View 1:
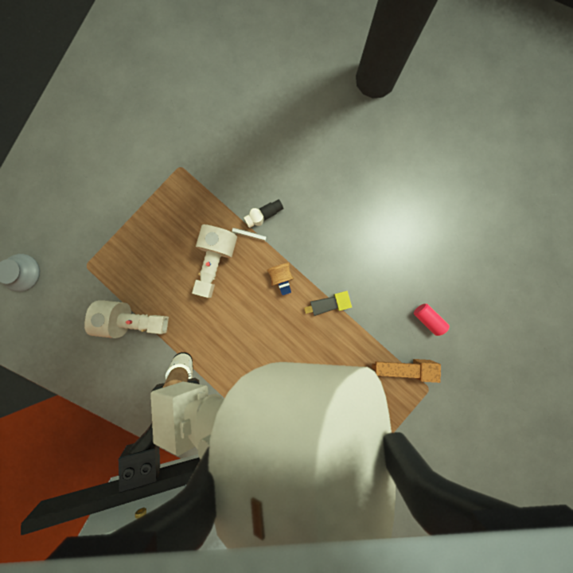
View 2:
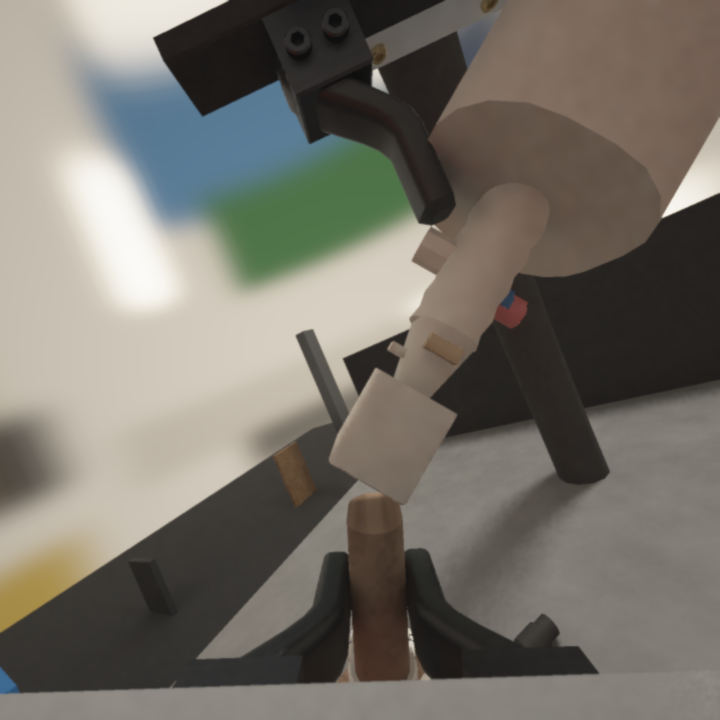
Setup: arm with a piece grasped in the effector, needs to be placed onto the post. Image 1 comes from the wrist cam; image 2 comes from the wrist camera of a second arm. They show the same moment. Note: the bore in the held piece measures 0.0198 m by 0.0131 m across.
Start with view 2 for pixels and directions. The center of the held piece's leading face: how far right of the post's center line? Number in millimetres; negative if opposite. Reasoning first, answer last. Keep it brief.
Leading end at (366, 464), post at (374, 510)
Gap along the axis ≈ 11.6 mm
Pushed straight on, it lands at (368, 515)
Its miss has a component of 5.6 px left
Scale that way ≈ 4.34 px/mm
Offset = 5.6 / 4.34 = 1.3 mm
=> -1.3
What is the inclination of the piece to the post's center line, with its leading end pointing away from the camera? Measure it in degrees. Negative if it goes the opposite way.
-2
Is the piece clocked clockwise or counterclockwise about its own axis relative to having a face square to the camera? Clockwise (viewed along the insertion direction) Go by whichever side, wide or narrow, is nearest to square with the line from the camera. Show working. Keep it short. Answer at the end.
Across its leading end, its midline runs from (333, 445) to (398, 483)
Square to the camera, that would run from (334, 444) to (399, 486)
So it's rolled about 10° counterclockwise
=> counterclockwise
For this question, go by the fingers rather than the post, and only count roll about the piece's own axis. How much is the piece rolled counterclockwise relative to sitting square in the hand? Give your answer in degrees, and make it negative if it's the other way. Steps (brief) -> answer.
Across its leading end, its midline runs from (333, 445) to (398, 483)
Square in the fingers, that would run from (333, 445) to (399, 484)
So it's rolled about 2° counterclockwise
=> 2
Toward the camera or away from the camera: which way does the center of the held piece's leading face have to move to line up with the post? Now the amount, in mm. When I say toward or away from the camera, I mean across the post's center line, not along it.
2.0 mm away
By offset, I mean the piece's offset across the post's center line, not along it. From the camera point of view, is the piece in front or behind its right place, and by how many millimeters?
In front, 2.0 mm
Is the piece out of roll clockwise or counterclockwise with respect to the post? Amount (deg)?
0°
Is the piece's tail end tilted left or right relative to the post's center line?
right
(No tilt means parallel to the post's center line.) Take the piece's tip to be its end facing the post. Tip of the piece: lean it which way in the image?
Right
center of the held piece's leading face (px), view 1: (169, 410)
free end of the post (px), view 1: (174, 398)
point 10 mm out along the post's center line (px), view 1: (172, 404)
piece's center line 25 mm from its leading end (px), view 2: (421, 369)
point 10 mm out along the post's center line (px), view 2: (371, 468)
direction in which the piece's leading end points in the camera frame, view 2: [-0.50, 0.87, 0.00]
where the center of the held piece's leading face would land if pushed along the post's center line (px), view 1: (172, 402)
